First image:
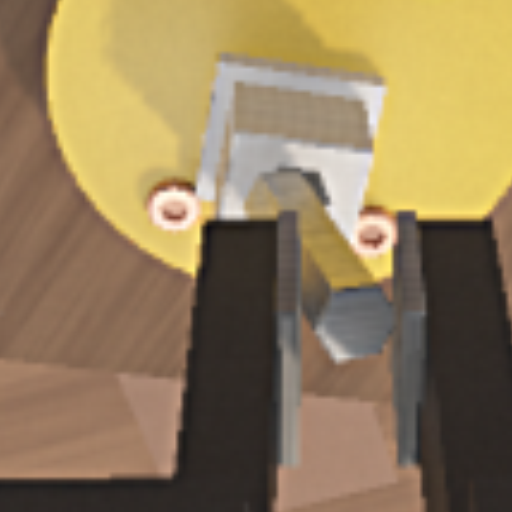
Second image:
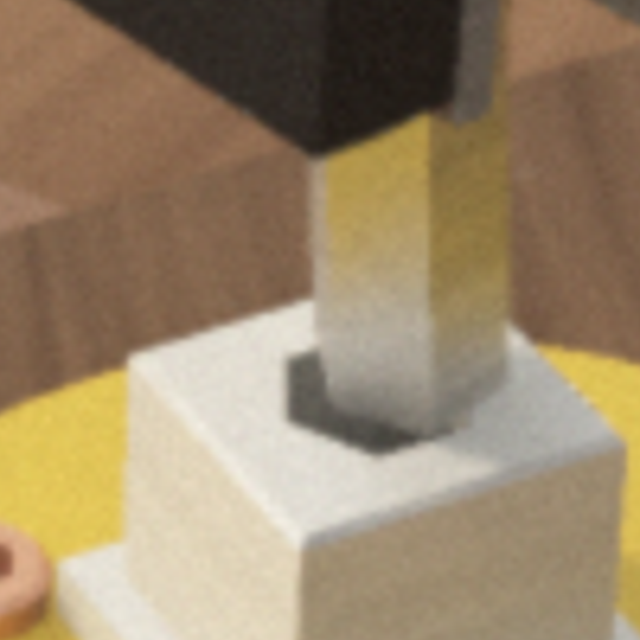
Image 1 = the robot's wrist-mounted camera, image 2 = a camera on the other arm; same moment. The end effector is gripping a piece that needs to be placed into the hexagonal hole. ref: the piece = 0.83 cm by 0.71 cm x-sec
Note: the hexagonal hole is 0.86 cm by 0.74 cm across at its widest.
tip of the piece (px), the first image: (278, 201)
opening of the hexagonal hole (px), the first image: (292, 197)
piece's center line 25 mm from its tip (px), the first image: (344, 302)
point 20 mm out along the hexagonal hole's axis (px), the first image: (301, 308)
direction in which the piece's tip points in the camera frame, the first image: [-0.27, -0.29, 0.92]
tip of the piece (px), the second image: (411, 360)
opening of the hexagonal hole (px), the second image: (376, 392)
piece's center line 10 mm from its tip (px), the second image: (408, 203)
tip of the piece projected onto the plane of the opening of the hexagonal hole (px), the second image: (410, 381)
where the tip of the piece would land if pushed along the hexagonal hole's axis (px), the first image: (278, 195)

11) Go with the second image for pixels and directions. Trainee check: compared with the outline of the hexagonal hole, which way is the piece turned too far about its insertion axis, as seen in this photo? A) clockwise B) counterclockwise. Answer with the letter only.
B

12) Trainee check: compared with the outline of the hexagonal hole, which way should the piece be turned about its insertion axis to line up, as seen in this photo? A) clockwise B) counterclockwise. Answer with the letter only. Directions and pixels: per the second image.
A

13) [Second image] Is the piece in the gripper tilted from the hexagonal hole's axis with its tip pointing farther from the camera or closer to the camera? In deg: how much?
farther, 15°

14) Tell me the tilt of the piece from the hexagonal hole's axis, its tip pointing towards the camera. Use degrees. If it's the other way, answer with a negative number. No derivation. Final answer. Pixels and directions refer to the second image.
-15

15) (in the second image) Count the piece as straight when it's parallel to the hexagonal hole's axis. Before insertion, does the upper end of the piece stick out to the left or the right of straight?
left

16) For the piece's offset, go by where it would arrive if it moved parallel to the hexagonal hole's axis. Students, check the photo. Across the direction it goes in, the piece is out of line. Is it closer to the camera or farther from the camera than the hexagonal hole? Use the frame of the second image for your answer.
Farther

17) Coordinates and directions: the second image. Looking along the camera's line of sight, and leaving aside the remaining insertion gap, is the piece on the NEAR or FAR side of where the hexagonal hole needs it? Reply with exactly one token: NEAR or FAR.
FAR

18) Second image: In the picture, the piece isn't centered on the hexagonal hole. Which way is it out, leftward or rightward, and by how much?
Rightward, 1.3 mm

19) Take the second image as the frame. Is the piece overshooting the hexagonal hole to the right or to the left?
right

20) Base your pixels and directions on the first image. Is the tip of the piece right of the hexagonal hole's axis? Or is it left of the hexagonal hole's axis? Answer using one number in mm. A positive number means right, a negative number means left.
-1.5

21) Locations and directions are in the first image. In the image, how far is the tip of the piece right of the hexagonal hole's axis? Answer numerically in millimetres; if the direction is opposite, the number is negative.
-1.5
